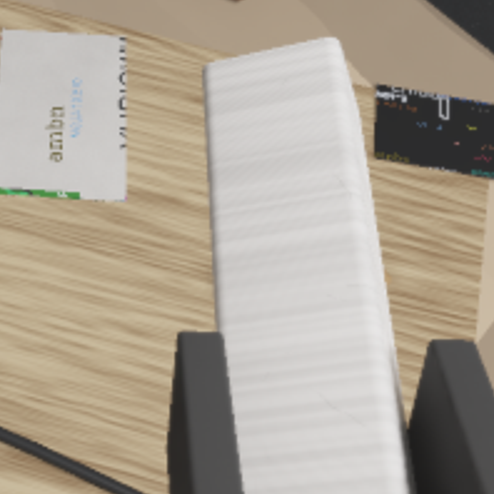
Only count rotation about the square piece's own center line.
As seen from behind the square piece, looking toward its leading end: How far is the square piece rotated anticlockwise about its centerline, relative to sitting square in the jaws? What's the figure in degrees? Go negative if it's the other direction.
21
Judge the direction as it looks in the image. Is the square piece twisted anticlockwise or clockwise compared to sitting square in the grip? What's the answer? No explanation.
anticlockwise
